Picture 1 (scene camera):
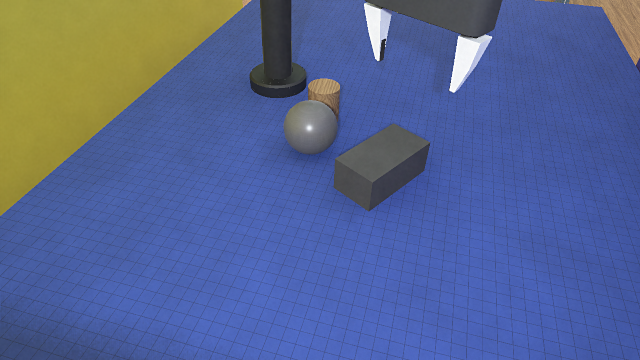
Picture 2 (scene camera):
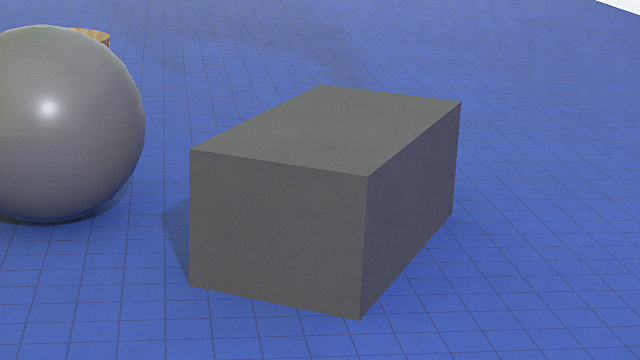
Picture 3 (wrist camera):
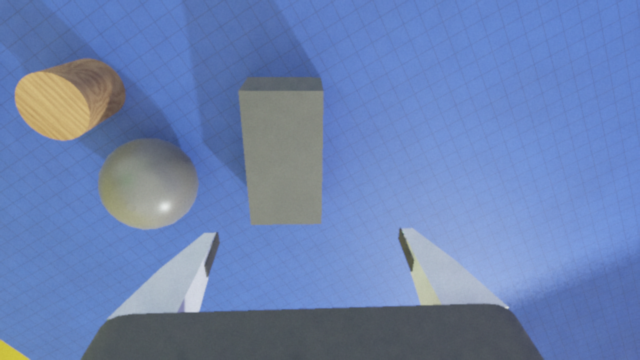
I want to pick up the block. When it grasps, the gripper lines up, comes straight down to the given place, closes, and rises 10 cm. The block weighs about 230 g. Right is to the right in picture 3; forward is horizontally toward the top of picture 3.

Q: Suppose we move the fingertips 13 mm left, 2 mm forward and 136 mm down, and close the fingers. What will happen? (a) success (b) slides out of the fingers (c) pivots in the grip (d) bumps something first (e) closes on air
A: a

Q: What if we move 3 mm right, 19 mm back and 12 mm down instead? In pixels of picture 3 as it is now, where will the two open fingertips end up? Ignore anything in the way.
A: (235, 253) and (395, 249)

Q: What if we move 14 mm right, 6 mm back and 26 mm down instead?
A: (257, 216) and (412, 213)

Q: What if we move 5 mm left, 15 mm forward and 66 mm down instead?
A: (230, 151) and (367, 149)

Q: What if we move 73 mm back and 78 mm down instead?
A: (254, 254) and (364, 251)
